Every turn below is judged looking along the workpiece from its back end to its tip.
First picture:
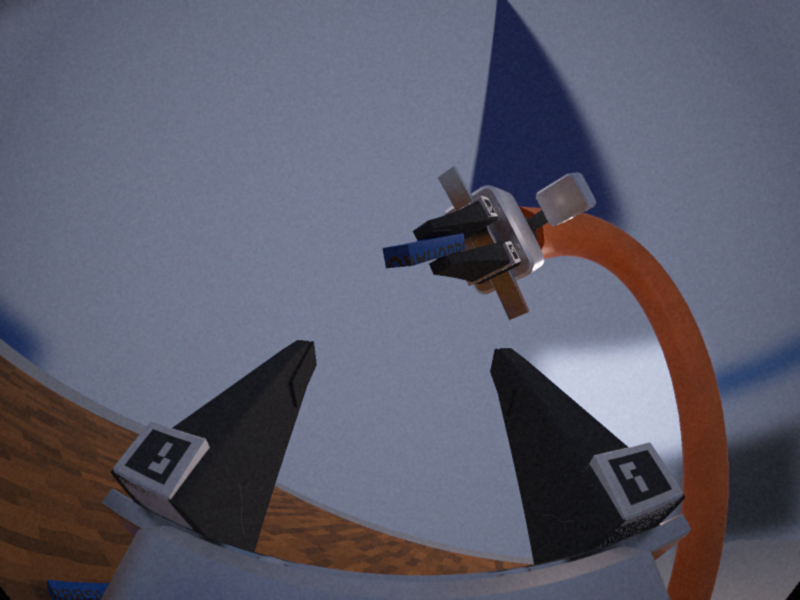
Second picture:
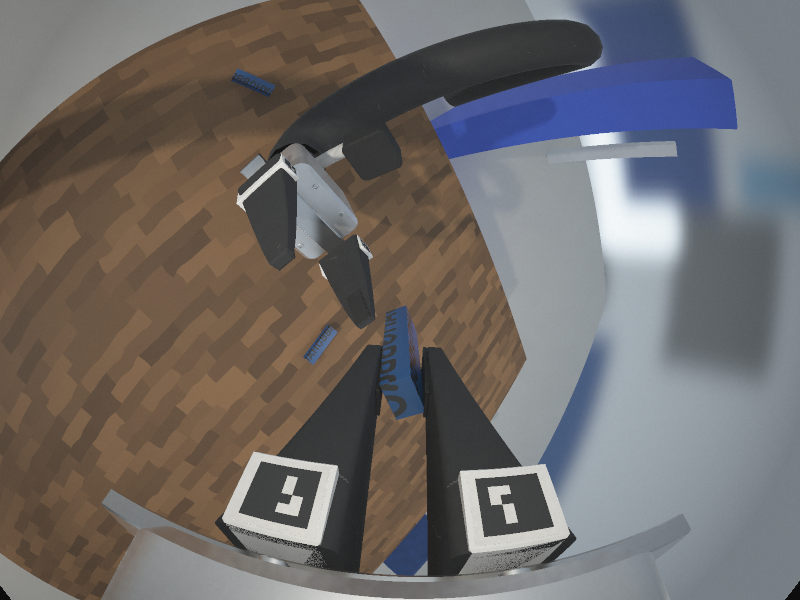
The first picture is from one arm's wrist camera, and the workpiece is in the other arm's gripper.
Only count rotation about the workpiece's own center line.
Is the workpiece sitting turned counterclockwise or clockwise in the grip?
counterclockwise
